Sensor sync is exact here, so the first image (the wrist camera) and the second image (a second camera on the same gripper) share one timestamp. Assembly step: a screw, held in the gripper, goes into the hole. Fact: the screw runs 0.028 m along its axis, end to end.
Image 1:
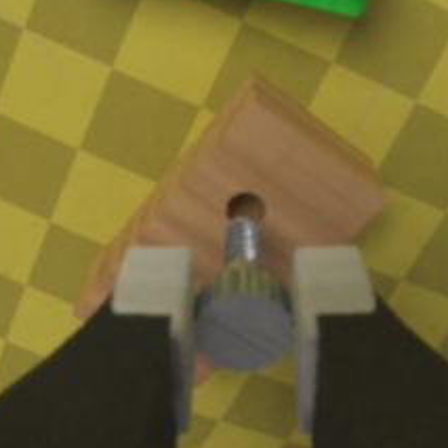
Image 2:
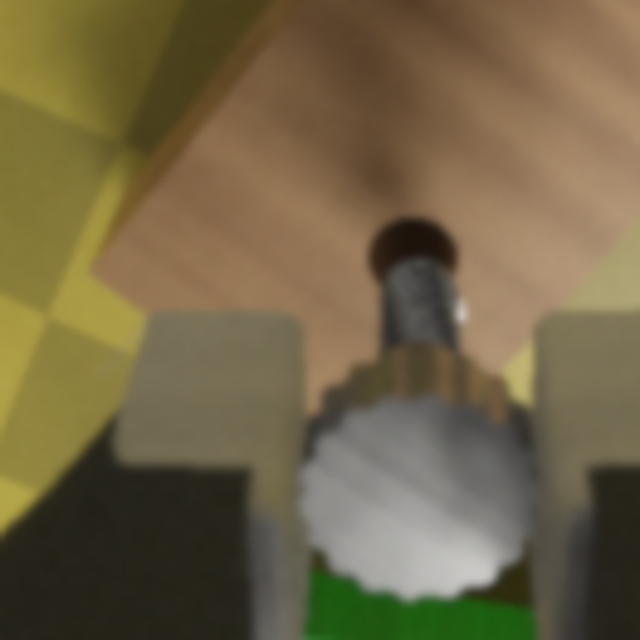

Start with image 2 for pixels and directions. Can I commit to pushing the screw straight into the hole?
Yes. It's lined up and straight, so slide it straight in.
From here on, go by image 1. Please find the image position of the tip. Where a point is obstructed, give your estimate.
[243, 231]
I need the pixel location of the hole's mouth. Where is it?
[245, 209]
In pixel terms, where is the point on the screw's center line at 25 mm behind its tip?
[243, 322]
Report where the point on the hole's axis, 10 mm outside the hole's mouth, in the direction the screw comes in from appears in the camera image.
[246, 239]
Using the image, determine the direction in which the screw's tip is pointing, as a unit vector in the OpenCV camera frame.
[-0.01, -0.31, 0.95]
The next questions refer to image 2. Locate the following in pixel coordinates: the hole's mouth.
[413, 258]
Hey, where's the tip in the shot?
[419, 295]
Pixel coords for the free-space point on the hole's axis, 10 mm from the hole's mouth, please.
[412, 316]
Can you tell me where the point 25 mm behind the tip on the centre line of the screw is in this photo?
[420, 476]
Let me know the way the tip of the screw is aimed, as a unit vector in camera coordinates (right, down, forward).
[-0.01, -0.22, 0.98]
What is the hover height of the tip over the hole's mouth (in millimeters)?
7.0 mm
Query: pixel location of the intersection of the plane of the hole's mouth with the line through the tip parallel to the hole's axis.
[419, 255]
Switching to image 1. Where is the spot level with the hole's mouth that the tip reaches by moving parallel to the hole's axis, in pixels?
[243, 211]
